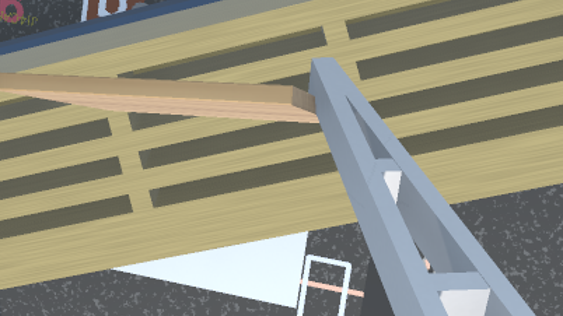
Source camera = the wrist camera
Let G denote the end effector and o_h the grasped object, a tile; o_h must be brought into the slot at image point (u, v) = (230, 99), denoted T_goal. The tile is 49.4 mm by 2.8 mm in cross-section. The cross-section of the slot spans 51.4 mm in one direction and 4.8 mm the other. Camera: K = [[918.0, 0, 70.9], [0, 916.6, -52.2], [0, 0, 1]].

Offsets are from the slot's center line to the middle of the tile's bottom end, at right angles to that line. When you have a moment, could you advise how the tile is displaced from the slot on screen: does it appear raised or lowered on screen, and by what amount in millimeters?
Raised, 5 mm
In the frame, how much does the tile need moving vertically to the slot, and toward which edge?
5 mm, toward the bottom edge
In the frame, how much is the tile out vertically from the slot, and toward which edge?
5 mm, toward the top edge
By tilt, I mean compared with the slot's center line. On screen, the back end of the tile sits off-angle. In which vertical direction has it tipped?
Up
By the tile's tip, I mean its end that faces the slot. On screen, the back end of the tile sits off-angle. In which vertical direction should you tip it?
Down
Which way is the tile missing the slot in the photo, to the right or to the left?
It's missing it to the left.
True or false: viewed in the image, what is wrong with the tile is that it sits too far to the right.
False
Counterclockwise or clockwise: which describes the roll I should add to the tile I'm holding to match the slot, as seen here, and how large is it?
Counterclockwise, 15°.
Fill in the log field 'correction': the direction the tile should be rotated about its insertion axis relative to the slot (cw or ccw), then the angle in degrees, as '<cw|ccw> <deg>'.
ccw 15
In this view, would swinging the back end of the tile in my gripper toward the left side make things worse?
Yes
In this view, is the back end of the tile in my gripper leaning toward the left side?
Yes
